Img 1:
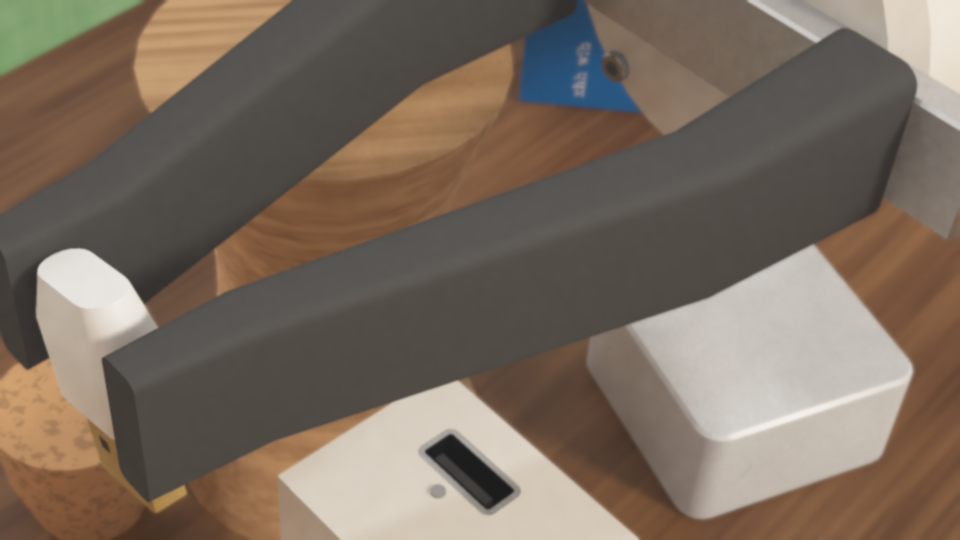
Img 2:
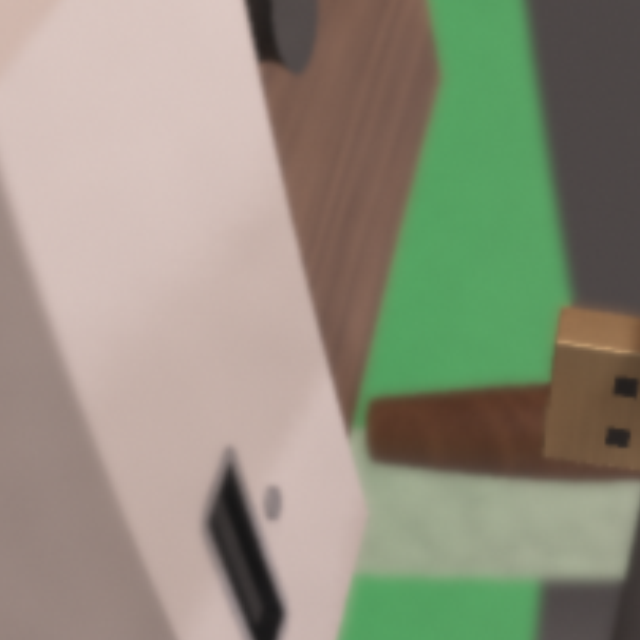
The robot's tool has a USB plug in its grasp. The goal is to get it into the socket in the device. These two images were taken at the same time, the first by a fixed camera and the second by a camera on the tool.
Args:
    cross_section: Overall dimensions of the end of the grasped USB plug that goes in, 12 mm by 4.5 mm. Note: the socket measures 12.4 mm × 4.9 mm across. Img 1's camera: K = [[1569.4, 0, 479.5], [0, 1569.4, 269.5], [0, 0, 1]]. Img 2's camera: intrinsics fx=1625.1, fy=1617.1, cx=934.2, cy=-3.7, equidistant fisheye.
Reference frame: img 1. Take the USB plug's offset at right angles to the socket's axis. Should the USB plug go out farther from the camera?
Yes

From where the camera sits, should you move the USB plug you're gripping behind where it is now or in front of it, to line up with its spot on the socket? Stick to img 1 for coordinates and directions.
Behind

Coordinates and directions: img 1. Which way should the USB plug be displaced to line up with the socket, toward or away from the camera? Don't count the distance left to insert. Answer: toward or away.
away

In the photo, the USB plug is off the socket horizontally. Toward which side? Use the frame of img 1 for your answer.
The left side

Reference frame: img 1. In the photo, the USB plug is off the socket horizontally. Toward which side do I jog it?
The right side

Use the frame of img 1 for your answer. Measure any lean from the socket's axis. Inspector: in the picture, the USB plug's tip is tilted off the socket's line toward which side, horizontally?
Right

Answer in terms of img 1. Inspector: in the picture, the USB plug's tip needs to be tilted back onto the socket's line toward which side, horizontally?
Left

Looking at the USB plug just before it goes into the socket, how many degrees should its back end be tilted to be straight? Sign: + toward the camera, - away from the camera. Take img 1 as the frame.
+10°

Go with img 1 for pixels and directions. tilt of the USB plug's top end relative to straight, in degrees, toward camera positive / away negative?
-10°
